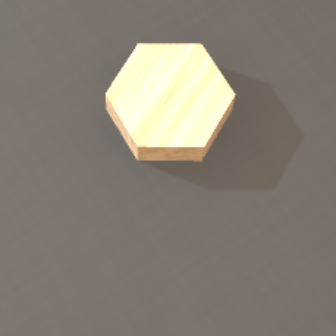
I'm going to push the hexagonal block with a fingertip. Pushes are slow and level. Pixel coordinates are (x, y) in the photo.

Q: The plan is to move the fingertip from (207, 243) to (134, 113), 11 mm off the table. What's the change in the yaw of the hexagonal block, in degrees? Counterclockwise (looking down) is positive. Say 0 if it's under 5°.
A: -28
